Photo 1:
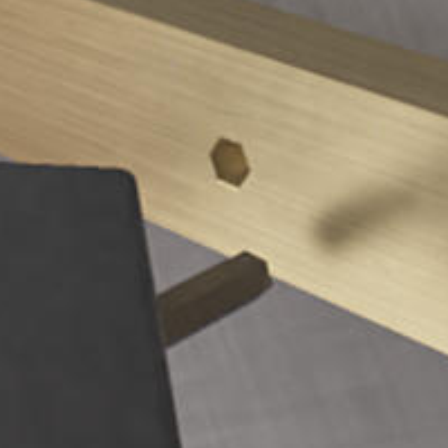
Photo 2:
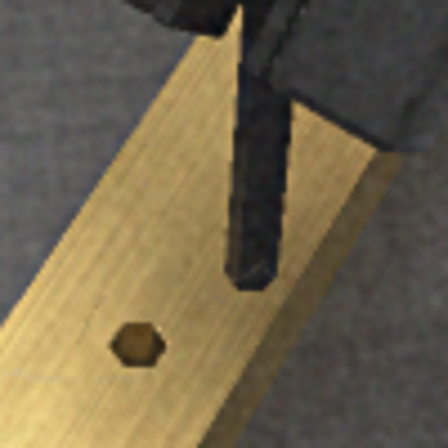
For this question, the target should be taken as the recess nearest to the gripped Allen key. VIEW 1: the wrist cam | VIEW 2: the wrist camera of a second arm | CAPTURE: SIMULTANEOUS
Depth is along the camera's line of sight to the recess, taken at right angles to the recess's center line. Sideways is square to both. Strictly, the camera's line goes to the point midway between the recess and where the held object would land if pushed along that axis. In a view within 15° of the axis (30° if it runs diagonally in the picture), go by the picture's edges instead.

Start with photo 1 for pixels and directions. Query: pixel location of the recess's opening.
(228, 163)
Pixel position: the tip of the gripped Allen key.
(252, 273)
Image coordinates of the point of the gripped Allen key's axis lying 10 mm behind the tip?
(194, 304)
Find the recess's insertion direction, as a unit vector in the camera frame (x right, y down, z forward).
[0.76, -0.18, 0.63]
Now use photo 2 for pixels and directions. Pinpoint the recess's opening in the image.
(138, 344)
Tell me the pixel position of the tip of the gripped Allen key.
(250, 276)
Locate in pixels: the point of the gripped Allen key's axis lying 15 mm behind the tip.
(261, 147)
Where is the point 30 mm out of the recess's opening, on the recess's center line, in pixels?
(142, 130)
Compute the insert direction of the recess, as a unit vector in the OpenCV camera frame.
[-0.01, 0.45, 0.89]
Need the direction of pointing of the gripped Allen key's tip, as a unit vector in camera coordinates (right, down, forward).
[-0.01, 0.60, 0.80]
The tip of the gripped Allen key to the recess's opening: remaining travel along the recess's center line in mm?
5.3 mm
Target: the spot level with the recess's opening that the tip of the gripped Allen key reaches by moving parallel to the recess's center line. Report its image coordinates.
(247, 310)
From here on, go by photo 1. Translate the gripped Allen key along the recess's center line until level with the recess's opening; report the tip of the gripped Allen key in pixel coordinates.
(289, 257)
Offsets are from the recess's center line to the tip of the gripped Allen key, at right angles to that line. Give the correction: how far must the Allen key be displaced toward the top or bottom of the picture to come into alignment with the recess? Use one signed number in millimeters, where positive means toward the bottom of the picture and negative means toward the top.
-10.3 mm
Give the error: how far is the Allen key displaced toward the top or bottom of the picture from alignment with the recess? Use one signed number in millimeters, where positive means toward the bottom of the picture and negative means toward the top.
+10.3 mm
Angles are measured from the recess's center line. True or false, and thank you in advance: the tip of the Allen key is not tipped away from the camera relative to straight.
False
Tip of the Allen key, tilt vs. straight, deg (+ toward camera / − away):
-10°
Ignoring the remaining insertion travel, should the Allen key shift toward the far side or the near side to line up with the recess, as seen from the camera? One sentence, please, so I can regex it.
It should shift toward the far side.
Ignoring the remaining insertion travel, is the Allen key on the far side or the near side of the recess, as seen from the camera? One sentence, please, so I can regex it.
It is on the near side.
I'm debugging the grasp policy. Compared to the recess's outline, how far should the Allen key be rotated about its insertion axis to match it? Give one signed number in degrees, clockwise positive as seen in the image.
-7°
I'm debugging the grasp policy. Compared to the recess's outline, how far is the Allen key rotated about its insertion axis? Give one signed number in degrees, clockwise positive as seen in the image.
7°
